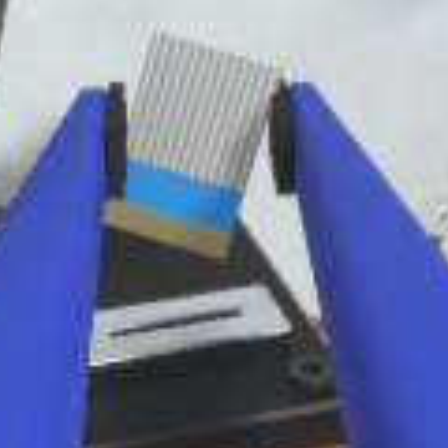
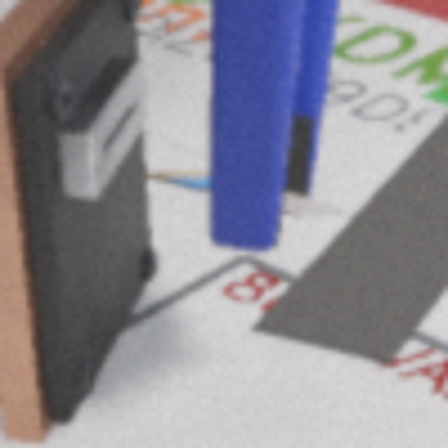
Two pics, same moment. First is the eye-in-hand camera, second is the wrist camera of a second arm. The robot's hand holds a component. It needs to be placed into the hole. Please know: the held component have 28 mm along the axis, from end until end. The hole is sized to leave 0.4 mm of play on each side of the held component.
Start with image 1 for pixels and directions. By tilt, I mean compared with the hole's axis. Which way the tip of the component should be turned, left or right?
It should be turned to the right.

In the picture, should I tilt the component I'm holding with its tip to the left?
No

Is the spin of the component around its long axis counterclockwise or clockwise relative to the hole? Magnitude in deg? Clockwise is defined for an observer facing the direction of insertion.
Clockwise, 24°

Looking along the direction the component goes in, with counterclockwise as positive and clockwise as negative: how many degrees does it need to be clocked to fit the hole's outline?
24°

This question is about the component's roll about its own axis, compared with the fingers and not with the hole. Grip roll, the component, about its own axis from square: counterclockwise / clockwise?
Clockwise

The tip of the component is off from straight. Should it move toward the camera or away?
away

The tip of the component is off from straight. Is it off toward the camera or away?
toward

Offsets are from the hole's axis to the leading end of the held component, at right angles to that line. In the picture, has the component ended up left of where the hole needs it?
Yes

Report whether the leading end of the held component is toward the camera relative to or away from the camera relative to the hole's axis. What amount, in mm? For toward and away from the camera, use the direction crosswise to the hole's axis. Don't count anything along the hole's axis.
Away, 7.3 mm
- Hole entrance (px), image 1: (176, 322)
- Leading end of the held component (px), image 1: (162, 239)
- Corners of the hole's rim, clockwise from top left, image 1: (108, 329), (239, 307), (243, 314), (111, 336)
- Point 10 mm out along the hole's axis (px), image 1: (175, 256)
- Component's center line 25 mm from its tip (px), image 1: (213, 68)
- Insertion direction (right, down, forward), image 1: [0.01, 0.91, 0.41]
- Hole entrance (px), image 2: (120, 126)
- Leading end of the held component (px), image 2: (173, 173)
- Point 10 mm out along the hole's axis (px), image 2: (181, 131)
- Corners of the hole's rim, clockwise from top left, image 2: (136, 97), (137, 106), (103, 157), (103, 147)
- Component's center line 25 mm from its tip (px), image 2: (312, 210)
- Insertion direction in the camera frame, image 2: [-0.97, -0.10, 0.23]
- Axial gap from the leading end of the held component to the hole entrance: 8.4 mm
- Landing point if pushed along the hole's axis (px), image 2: (123, 169)
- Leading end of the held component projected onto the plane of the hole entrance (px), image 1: (163, 293)

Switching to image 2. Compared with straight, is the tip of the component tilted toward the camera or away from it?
The tip is tilted 15° away from the camera.

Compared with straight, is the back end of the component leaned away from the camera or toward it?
Toward the camera
